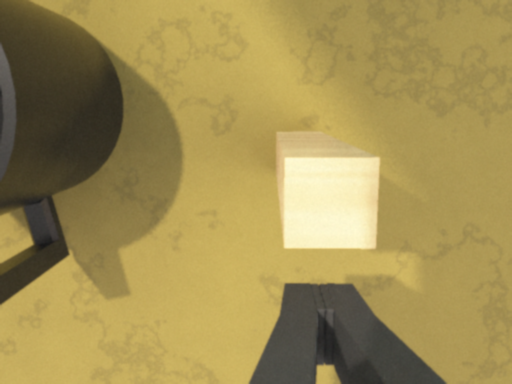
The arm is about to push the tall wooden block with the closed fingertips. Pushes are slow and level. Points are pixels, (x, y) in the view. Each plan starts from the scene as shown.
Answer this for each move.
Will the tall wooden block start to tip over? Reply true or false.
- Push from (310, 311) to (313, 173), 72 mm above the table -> true
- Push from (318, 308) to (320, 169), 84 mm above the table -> true
